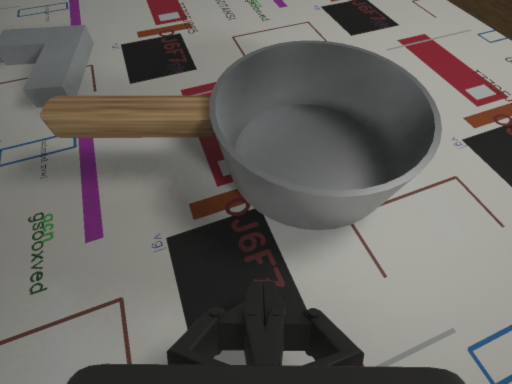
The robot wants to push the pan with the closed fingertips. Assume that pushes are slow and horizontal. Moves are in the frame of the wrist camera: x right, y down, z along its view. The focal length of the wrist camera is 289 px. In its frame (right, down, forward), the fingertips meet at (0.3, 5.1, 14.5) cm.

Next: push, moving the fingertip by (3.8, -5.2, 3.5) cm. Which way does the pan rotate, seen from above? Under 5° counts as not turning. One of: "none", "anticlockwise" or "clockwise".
anticlockwise

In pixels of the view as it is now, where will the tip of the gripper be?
(322, 189)
